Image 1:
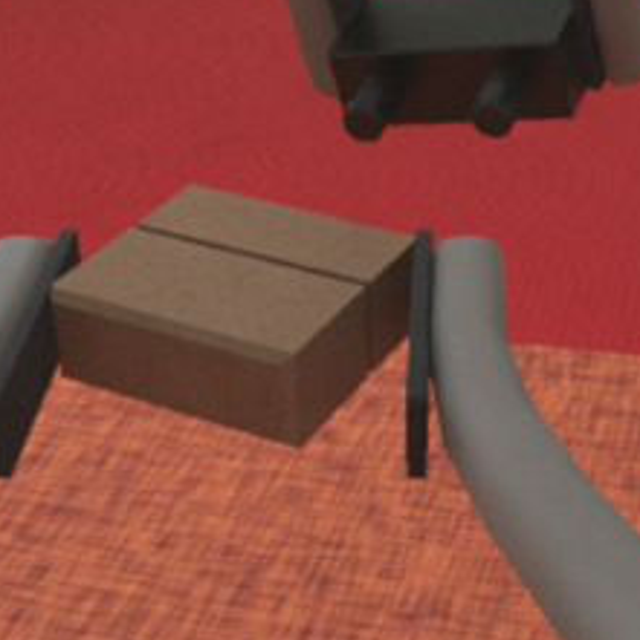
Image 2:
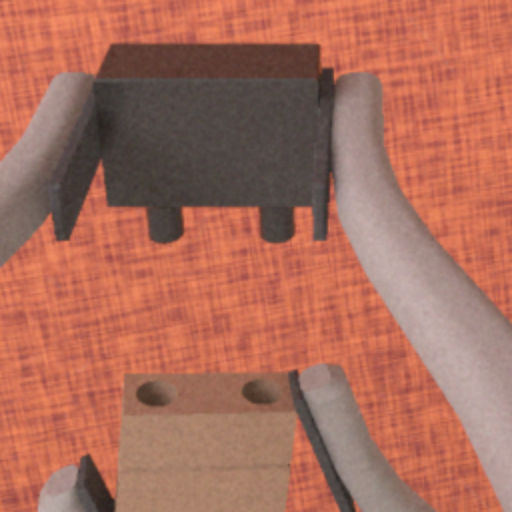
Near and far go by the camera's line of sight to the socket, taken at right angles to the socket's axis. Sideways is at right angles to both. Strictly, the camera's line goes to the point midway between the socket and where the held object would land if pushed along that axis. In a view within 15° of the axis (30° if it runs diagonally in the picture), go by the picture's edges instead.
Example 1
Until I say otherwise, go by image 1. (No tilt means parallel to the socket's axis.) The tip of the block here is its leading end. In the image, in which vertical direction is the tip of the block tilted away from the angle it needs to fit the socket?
Down
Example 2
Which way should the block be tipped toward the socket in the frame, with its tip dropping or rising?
rising
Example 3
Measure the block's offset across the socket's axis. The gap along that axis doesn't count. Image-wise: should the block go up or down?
Down
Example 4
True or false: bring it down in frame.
True
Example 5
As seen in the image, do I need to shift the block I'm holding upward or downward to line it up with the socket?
downward
